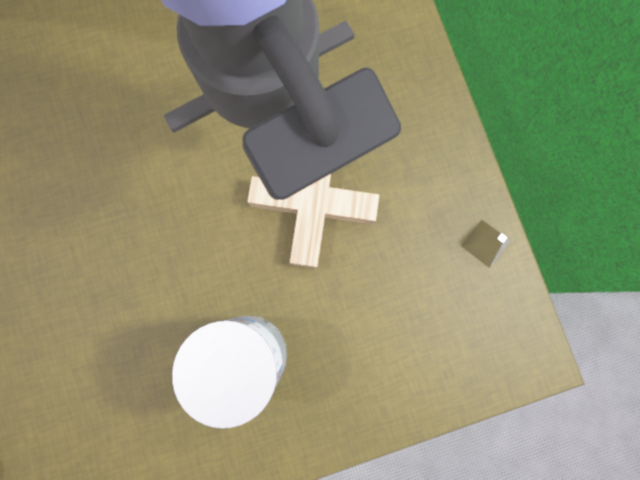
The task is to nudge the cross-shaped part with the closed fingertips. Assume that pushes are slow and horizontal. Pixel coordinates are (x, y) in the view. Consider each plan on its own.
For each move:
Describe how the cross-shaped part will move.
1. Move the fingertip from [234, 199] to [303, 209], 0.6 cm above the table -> It slides, and turns counterclockwise by about 5° (seen from above).
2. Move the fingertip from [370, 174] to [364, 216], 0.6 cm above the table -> It slides, and turns clockwise by about 25° (seen from above).
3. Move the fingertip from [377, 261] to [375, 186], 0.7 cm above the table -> It slides, and turns counterclockwise by about 30° (seen from above).
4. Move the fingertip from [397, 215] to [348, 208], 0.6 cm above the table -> It slides along with almost no turn.
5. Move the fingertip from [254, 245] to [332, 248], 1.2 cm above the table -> It slides, and turns counterclockwise by about 35° (seen from above).
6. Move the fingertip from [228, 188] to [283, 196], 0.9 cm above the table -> It slides along with almost no turn.
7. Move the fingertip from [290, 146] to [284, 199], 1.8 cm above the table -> It slides, and turns counterclockwise by about 20° (seen from above).
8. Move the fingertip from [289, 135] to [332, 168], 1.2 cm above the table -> It slides, and turns clockwise by about 30° (seen from above).
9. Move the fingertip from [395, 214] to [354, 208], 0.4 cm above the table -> It slides along with almost no turn.
